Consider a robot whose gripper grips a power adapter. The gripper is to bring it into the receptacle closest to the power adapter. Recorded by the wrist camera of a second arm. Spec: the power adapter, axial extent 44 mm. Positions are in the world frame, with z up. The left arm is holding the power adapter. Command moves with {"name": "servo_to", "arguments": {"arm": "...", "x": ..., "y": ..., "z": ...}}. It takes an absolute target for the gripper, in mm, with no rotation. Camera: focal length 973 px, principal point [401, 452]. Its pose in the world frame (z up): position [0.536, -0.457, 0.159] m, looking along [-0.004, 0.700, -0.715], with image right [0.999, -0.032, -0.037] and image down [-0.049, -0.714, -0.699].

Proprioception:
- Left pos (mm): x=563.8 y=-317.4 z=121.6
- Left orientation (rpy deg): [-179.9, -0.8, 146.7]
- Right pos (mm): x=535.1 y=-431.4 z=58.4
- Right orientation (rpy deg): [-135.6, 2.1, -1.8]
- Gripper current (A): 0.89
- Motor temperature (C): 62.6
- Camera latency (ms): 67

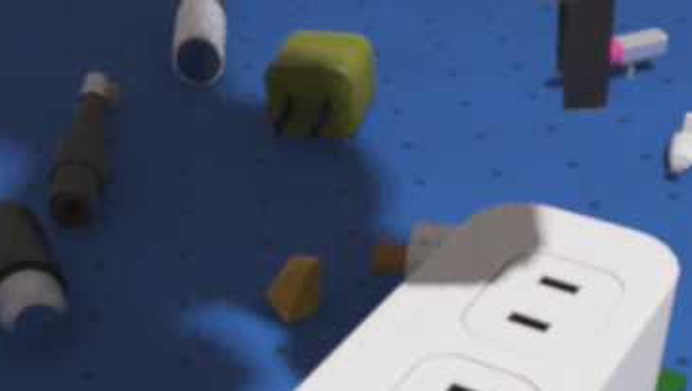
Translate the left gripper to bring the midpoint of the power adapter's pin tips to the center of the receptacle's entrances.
{"name": "servo_to", "arguments": {"arm": "left", "x": 561.9, "y": -312.9, "z": 79.1}}
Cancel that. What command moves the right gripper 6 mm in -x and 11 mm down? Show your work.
Now at x=535.1 y=-431.4 z=58.4
Move by x=-6.0 y=0.0 z=-11.0
x: 535.1 - 6.0 = 529.1
y: -431.4 + 0.0 = -431.4
z: 58.4 - 11.0 = 47.4
Answer: {"name": "servo_to", "arguments": {"arm": "right", "x": 529.1, "y": -431.4, "z": 47.4}}
